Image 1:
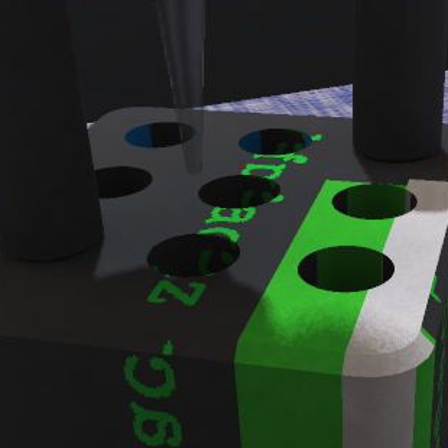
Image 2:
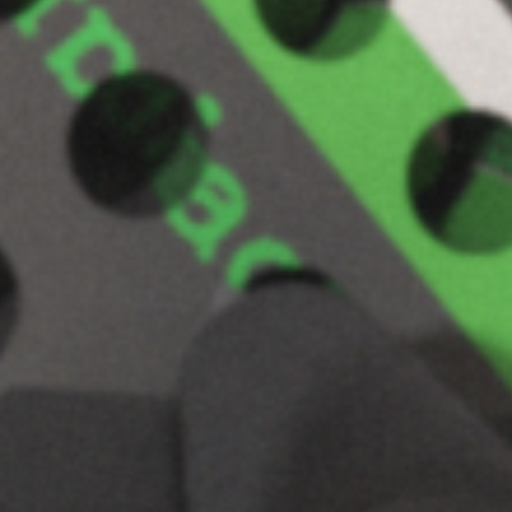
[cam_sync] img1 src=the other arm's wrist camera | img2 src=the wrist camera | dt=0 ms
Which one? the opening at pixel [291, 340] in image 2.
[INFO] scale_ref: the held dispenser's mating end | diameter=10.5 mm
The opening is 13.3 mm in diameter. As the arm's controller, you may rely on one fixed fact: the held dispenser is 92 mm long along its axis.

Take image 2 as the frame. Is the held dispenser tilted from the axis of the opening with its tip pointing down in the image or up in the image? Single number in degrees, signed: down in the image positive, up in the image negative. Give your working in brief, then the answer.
Tip at [225, 295]
50 mm back along its center line: [301, 428]
If it were straight, that would be at [296, 437]
The difference has a component of 9.4 px up in the image
At about 17.97 px/mm, that's 9.4 / 17.97 = 0.5 mm
Its rear end leans asin(0.5 / 50) = 1° that way, so its tip points down in the image
Answer: 1

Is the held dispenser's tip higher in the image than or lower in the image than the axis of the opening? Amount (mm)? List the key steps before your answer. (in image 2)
Tip at [225, 295], opening at [291, 340]
Gap along the axis ≈ 9.0 mm
Pushed straight in, it lands at [217, 279]
Its miss has a component of 62.2 px up in the image
Scale that way ≈ 11.65 px/mm
Offset = 62.2 / 11.65 = 5.3 mm
Answer: 5.3 mm higher

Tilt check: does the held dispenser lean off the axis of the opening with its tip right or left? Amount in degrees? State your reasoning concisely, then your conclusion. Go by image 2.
Tip at [225, 295]
50 mm back along its center line: [301, 428]
If it were straight, that would be at [296, 437]
The difference has a component of 5.8 px right
At about 16.85 px/mm, that's 5.8 / 16.85 = 0.3 mm
Its rear end leans asin(0.3 / 50) = 0° that way
Answer: 0°

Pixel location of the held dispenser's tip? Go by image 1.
[194, 171]

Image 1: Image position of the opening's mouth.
[193, 254]

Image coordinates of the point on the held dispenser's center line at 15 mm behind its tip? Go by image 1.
[185, 67]

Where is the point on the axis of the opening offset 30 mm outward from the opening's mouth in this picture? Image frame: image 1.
[170, 39]

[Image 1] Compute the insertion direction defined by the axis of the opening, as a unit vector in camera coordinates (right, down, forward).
[0.03, 0.83, 0.55]

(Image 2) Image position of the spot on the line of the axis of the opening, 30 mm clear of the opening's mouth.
[339, 418]

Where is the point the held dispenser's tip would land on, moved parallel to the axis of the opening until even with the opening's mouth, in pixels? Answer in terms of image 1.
[200, 227]
